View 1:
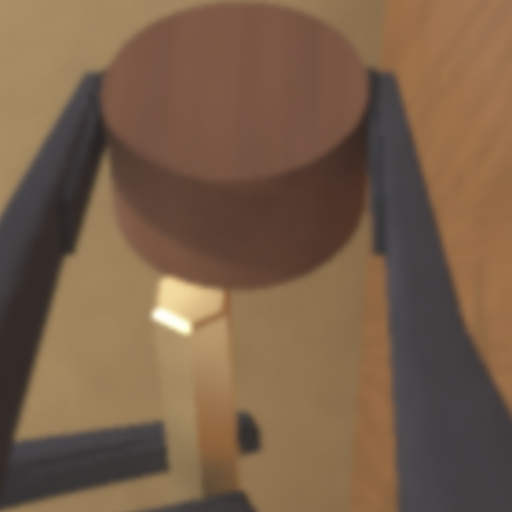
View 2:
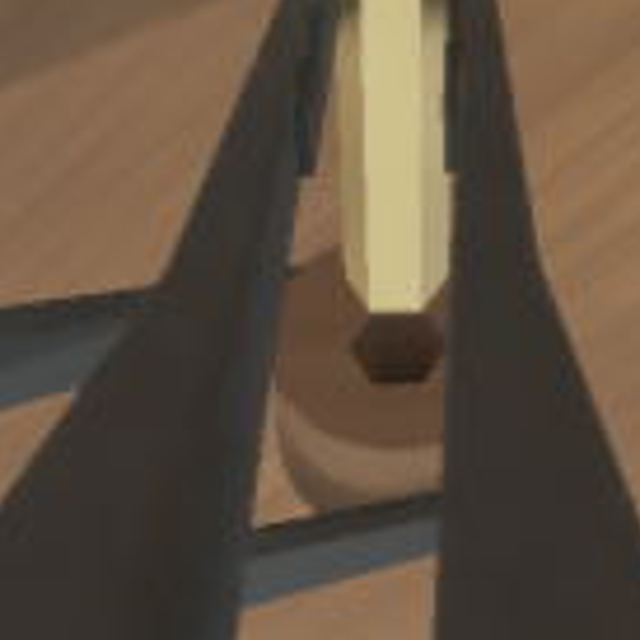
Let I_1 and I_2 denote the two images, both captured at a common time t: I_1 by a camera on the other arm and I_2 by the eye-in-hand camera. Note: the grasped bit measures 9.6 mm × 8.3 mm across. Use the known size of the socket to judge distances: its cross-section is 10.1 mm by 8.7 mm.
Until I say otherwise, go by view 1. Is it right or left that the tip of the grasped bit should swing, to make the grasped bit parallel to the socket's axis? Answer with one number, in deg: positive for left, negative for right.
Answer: -0.2
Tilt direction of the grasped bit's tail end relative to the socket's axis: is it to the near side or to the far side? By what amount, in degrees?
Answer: far side, 2.0 degrees
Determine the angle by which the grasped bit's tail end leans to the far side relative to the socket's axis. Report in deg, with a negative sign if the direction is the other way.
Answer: 2.0
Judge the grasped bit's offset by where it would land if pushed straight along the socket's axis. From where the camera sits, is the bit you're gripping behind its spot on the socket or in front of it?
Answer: Behind
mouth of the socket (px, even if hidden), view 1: (224, 196)
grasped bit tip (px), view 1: (191, 295)
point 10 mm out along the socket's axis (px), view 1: (228, 259)
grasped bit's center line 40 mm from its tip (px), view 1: (207, 493)
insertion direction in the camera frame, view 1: [0.00, -0.80, -0.61]
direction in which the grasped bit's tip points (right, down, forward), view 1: [0.00, -0.77, -0.63]
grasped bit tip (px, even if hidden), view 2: (396, 278)
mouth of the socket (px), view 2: (398, 347)
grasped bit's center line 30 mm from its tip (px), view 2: (393, 54)
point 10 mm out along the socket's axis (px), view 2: (394, 284)
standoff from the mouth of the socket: 17 mm
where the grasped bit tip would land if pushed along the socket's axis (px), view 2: (403, 385)
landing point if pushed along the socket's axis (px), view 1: (183, 192)
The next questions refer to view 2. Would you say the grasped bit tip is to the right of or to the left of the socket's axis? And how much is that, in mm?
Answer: 0 mm
